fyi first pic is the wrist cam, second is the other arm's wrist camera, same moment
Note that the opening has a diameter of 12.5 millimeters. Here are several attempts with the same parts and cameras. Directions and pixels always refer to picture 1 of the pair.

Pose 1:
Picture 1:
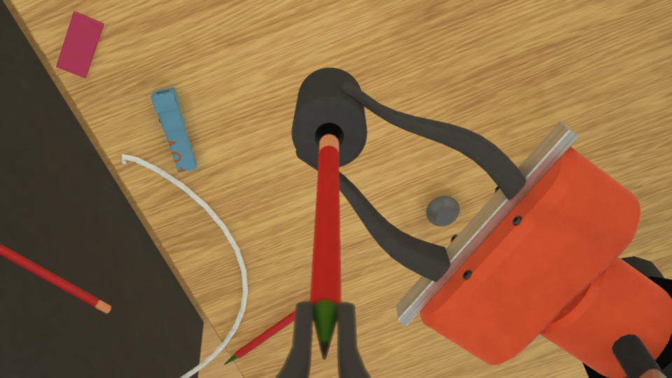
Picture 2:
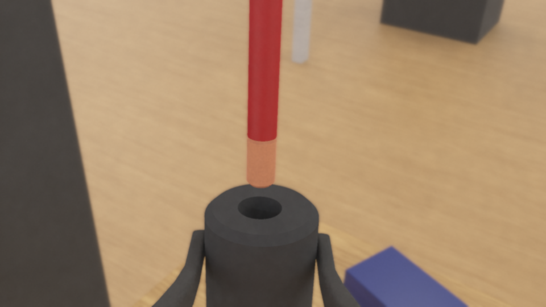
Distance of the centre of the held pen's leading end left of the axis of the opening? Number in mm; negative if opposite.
0.0
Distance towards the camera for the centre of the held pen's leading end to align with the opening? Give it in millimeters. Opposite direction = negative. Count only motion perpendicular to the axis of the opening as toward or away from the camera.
0.0
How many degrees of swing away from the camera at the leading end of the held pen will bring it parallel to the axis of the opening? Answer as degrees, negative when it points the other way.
0
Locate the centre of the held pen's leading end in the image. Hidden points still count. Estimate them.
(329, 142)

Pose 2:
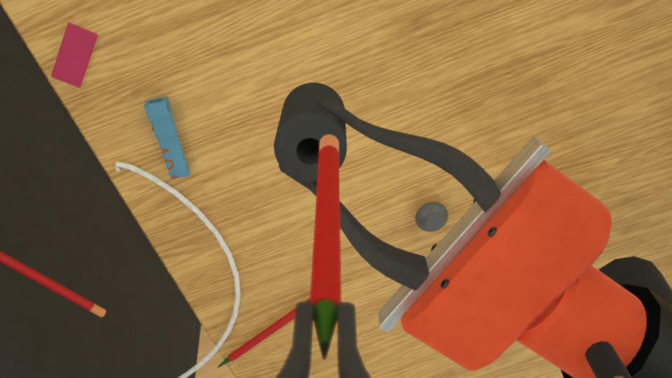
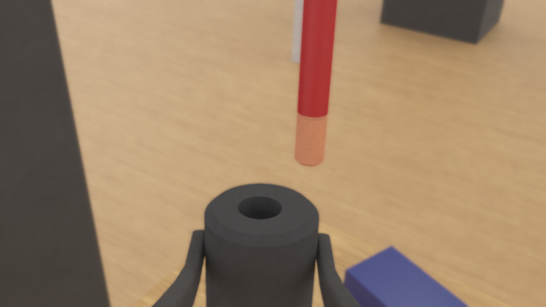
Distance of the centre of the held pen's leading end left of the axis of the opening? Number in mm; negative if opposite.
-7.9
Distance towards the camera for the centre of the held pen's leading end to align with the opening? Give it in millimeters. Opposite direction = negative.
-10.0
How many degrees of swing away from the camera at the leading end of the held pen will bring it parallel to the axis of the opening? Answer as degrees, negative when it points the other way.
0
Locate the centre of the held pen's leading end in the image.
(329, 142)

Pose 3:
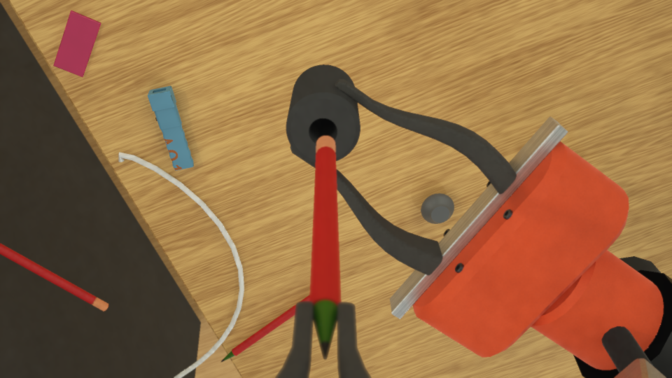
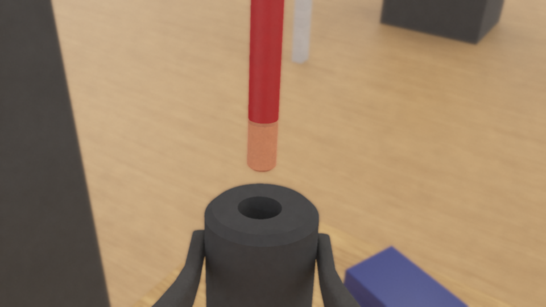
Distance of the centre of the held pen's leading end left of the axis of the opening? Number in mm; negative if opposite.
-1.3
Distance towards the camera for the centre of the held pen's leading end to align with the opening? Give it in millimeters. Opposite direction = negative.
0.7
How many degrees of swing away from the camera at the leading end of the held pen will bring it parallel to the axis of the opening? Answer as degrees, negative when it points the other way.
0
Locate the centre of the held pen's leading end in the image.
(325, 143)

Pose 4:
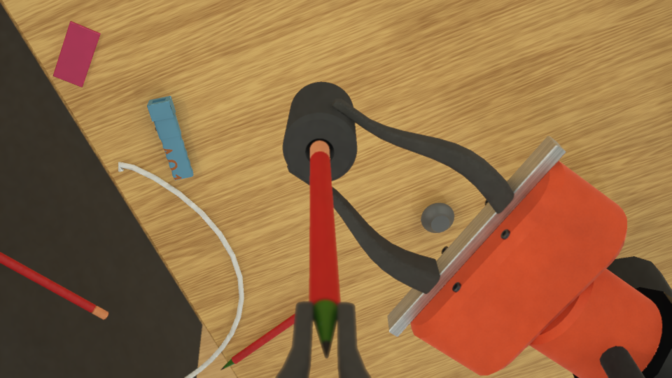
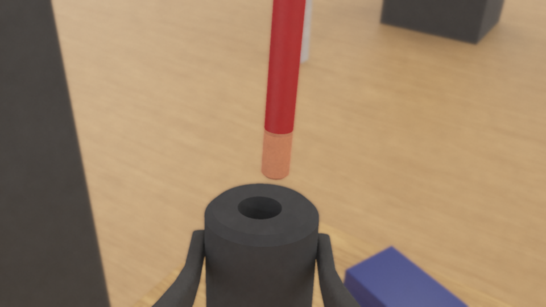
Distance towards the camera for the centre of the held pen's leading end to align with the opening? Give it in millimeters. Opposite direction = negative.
-4.7
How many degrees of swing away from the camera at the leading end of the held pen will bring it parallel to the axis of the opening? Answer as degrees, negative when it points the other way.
-1
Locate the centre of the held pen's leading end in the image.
(319, 149)

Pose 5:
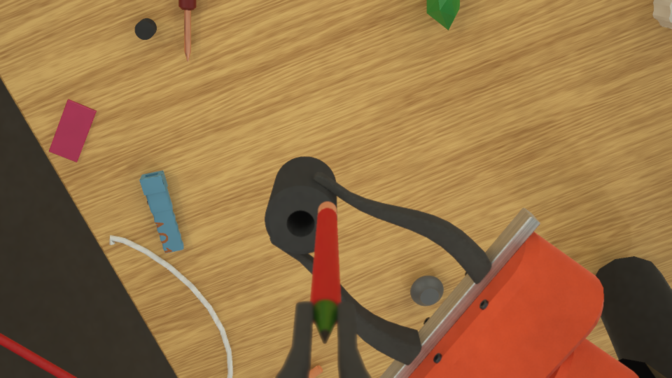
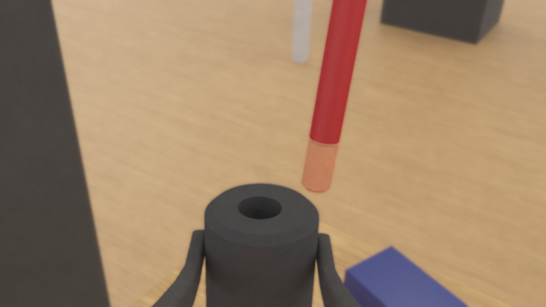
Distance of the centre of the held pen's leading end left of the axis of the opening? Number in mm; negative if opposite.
-11.1
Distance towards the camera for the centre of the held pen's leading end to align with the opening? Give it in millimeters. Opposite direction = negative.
-10.3
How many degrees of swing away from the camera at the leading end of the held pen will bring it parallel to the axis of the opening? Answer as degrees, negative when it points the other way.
-7
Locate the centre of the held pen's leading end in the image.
(327, 210)
